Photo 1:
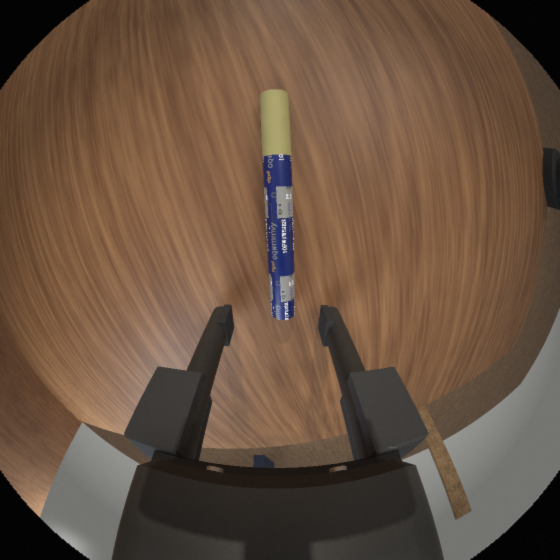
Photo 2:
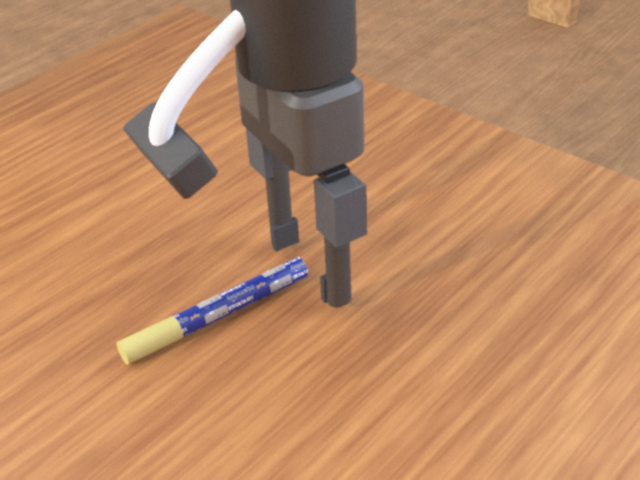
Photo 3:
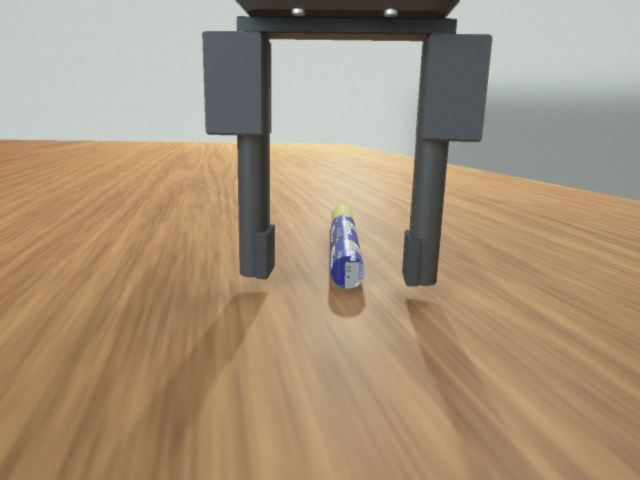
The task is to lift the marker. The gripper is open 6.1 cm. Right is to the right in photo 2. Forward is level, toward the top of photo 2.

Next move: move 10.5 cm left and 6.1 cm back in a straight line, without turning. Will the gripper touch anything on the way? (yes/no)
no
